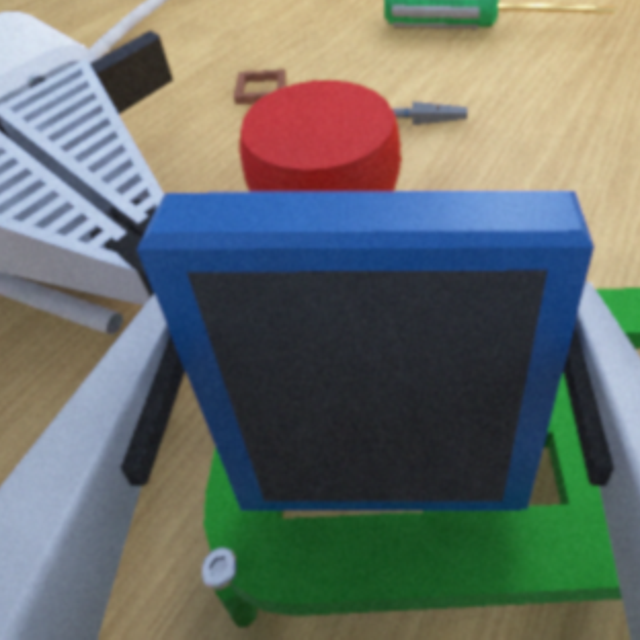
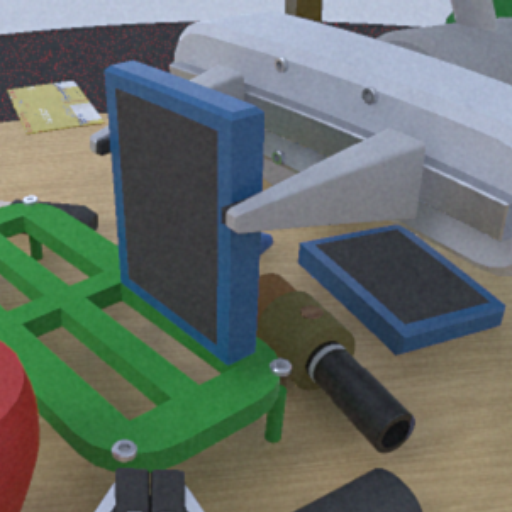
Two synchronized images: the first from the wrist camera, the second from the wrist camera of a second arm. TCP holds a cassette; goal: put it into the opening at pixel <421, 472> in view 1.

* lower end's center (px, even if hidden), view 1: (385, 486)
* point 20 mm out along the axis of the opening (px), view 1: (422, 421)
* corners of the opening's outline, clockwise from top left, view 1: (285, 443), (552, 432), (569, 504), (276, 518)
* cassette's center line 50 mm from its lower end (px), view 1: (373, 313)
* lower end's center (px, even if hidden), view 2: (183, 318)
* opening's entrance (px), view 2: (156, 328)
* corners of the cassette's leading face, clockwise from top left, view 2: (127, 286), (145, 278), (248, 355), (228, 365)
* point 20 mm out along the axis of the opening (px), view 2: (155, 269)
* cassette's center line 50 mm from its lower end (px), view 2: (179, 153)
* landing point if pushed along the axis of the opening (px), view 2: (183, 334)
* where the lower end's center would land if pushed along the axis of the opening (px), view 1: (385, 498)

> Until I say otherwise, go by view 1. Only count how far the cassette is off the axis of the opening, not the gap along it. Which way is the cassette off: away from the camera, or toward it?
toward

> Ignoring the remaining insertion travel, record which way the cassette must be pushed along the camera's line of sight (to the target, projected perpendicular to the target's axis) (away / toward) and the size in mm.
Away, 4.5 mm

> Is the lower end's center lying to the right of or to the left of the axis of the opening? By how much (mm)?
left, 7.0 mm

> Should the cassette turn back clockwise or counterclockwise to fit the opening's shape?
counterclockwise

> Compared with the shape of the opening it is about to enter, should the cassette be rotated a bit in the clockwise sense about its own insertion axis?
No

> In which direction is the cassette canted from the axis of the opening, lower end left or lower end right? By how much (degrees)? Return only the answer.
0°

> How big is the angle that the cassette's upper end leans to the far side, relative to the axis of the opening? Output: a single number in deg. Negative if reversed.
2

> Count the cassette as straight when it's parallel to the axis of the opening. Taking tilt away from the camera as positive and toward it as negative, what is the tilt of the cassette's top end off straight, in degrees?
+2°

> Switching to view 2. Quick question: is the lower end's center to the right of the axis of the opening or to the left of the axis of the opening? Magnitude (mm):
right, 7.8 mm

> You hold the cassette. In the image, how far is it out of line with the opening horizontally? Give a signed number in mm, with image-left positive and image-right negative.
-7.8 mm

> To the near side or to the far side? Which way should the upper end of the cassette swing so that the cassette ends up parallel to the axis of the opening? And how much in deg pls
far side, 1°
